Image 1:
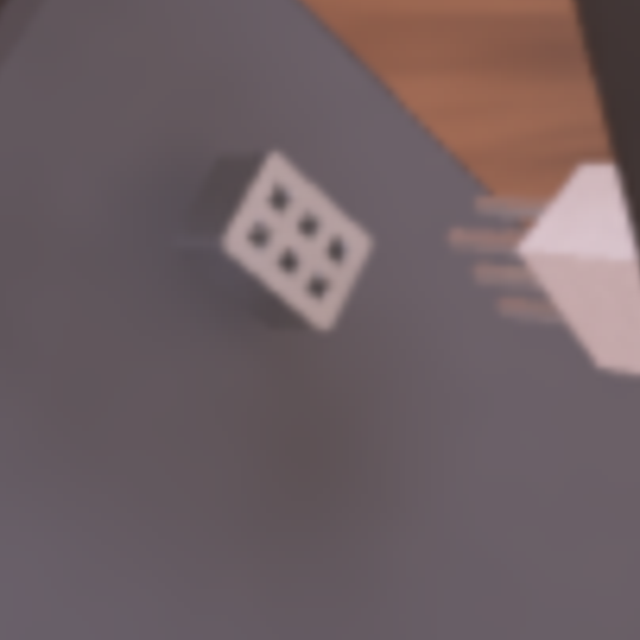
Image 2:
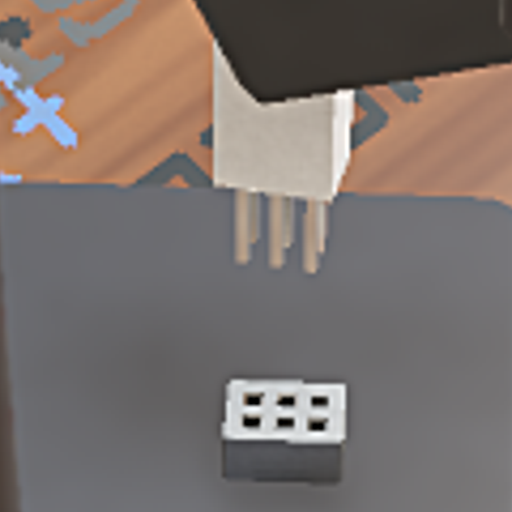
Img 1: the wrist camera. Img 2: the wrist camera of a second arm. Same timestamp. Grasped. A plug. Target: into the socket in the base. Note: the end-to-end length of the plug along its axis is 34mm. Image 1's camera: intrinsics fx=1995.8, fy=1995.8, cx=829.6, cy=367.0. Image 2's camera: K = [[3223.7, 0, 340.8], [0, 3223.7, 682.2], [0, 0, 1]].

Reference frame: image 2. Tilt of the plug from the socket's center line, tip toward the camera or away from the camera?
Toward
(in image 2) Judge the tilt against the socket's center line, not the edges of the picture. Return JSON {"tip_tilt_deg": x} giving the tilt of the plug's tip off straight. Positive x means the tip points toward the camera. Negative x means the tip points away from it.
{"tip_tilt_deg": 5}
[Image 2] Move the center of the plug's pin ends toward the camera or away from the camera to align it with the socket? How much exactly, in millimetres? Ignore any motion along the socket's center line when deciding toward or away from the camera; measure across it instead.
Toward, 0.6 mm
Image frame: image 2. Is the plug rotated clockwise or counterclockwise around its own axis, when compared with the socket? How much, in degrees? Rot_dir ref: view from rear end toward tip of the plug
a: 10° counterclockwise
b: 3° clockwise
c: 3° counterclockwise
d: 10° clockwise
d
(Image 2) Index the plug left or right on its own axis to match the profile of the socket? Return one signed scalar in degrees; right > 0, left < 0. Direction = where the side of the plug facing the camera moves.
10
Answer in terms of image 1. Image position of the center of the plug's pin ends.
(492, 256)
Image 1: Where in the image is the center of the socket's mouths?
(300, 243)
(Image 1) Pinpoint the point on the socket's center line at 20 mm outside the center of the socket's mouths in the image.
(562, 244)
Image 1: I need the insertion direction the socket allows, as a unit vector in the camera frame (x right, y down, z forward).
[-0.83, -0.04, 0.56]
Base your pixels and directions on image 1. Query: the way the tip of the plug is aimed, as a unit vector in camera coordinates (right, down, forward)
[-0.79, -0.11, 0.60]
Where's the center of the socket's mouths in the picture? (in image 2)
(285, 411)
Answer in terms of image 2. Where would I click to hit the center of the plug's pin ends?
(281, 254)
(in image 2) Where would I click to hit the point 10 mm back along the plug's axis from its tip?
(282, 139)
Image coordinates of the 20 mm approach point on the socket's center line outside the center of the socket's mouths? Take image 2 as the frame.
(284, 207)
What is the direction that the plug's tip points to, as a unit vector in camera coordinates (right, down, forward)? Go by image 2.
[-0.02, 0.73, 0.68]
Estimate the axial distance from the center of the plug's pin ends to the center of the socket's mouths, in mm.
15.1 mm
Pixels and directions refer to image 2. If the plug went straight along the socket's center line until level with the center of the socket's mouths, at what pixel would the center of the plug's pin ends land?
(282, 405)
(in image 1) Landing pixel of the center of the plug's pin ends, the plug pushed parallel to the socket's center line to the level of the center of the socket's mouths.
(298, 254)
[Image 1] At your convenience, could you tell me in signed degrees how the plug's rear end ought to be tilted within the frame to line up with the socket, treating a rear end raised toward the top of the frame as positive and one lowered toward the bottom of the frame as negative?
+4°
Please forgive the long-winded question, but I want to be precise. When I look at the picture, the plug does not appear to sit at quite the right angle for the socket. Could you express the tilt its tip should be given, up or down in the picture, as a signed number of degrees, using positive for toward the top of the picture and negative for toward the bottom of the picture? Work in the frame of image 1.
-4°
